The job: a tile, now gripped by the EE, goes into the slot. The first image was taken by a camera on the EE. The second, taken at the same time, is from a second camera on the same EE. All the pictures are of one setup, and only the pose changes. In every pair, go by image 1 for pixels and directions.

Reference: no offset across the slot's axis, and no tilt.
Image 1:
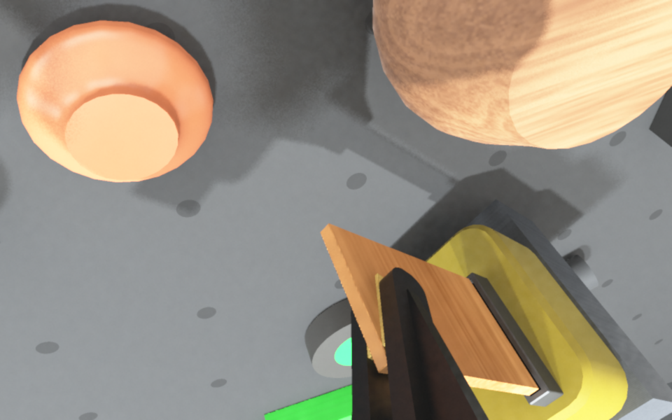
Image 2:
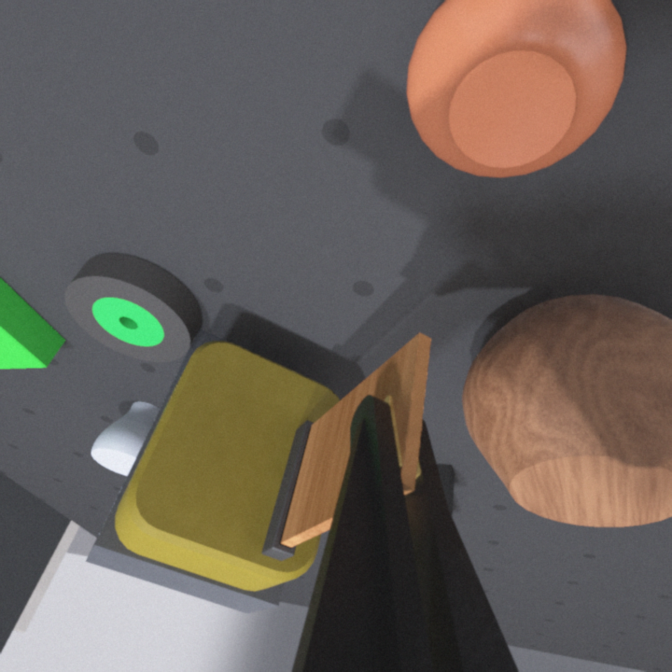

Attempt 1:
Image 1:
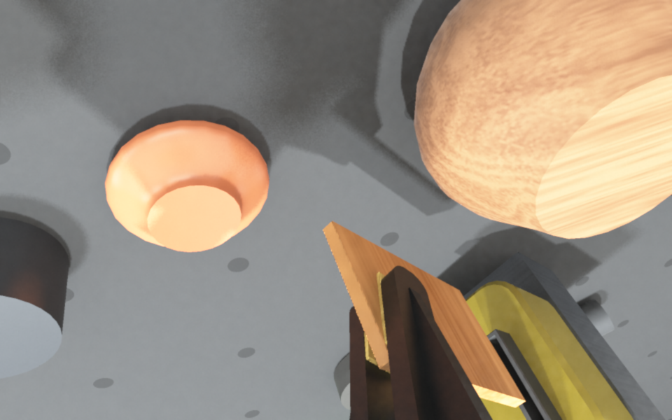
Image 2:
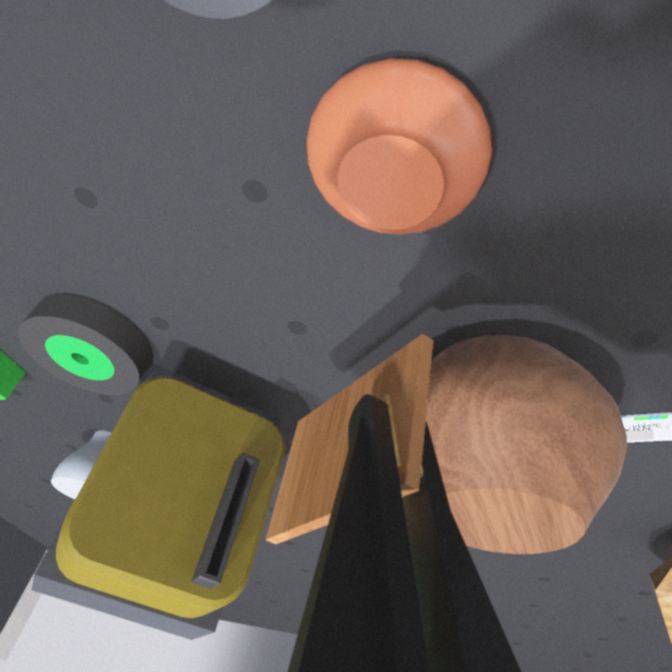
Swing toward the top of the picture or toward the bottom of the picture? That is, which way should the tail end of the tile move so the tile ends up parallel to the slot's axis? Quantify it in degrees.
Down, 3.0°
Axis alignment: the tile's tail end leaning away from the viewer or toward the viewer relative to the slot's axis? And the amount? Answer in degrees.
Toward, 4.5°
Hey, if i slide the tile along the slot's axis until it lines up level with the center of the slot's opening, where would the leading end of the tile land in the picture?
(526, 356)
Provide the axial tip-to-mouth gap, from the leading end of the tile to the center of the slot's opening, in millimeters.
25 mm
